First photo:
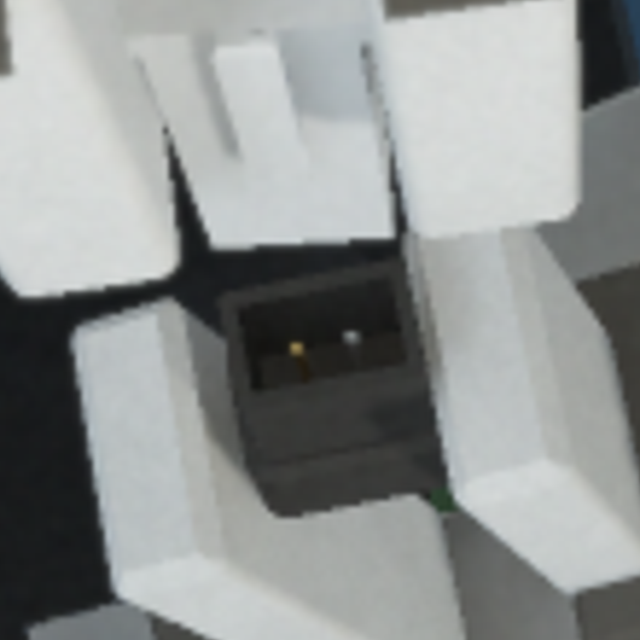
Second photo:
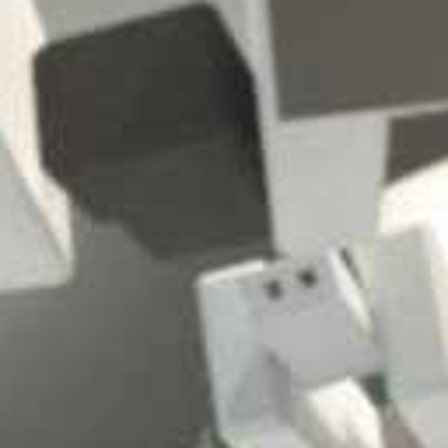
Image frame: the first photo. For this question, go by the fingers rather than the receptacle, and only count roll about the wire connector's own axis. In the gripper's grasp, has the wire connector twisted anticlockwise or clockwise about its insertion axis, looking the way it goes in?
Clockwise
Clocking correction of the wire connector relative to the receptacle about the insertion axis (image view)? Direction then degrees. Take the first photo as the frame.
CCW 7.7 deg
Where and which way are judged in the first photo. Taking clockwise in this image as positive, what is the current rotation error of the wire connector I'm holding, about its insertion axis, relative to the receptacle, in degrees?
+7.7°
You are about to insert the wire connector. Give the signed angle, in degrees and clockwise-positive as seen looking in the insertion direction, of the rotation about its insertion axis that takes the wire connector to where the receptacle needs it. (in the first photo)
-7.7°
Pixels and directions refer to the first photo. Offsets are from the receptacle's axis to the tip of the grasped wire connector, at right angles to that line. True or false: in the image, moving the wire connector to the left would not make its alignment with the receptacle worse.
True
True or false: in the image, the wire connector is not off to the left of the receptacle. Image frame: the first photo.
True
